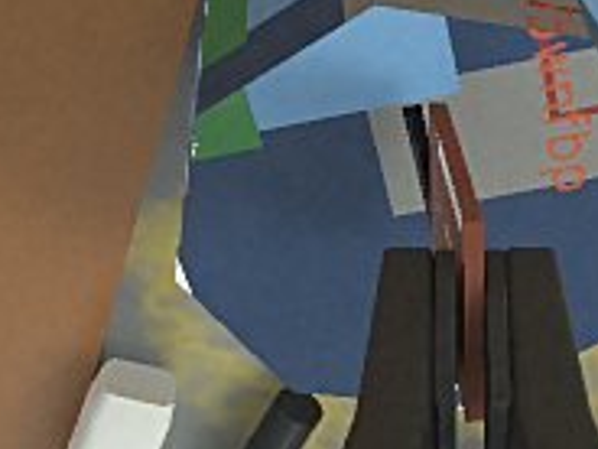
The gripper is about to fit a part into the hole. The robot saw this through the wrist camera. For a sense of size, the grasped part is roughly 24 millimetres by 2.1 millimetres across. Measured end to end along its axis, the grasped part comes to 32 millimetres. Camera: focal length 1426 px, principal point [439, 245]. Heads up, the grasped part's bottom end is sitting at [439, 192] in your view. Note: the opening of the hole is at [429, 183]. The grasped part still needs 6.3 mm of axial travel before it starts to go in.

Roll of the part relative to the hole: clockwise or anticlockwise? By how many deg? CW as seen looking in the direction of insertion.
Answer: Clockwise, 10°
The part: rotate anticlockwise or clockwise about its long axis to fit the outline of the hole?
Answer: Anticlockwise
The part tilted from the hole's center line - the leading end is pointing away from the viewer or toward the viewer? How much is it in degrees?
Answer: Away, 11°
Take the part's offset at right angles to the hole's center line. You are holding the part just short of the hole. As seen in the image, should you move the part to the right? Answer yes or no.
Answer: No
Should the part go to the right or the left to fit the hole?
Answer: It should go to the left.
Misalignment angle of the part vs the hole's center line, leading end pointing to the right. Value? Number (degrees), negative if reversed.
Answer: -3
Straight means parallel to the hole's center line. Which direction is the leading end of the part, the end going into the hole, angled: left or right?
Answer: left
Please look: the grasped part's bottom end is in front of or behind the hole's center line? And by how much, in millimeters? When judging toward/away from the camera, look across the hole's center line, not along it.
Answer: In front, 3 mm
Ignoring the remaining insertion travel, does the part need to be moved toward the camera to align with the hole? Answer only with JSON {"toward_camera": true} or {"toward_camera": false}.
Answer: {"toward_camera": false}
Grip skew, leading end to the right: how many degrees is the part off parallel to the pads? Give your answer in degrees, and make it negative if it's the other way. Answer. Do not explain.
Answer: -7
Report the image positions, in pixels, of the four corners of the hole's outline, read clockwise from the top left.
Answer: [401, 107], [421, 103], [455, 253], [437, 256]
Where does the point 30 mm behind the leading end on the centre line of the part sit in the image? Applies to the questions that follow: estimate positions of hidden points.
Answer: [472, 317]
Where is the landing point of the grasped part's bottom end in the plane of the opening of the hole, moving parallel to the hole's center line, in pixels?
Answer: [435, 162]
